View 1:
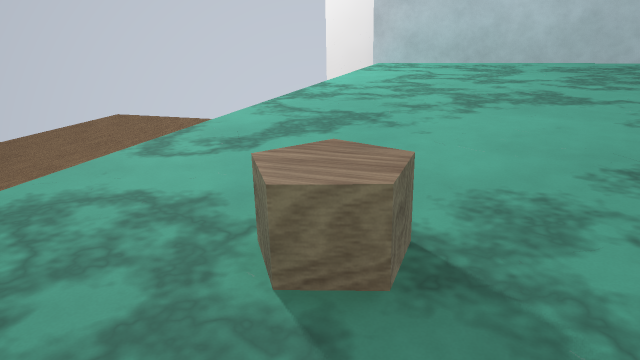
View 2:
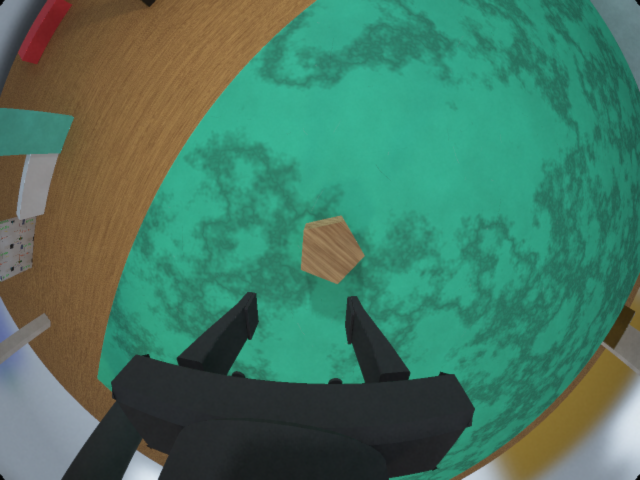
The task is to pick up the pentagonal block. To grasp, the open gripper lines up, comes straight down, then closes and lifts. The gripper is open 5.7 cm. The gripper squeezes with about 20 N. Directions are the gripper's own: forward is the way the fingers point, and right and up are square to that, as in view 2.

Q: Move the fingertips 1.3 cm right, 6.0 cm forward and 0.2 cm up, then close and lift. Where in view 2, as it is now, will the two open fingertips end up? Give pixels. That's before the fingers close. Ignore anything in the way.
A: (288, 272) and (354, 274)

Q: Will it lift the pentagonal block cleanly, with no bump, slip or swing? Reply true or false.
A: true

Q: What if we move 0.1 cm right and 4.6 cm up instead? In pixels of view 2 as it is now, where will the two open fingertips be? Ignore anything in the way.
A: (255, 238) and (352, 241)

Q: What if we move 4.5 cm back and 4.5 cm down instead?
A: (249, 405) and (345, 410)

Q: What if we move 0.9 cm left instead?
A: (244, 306) and (331, 311)

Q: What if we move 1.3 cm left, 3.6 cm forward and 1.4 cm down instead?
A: (253, 299) and (324, 303)
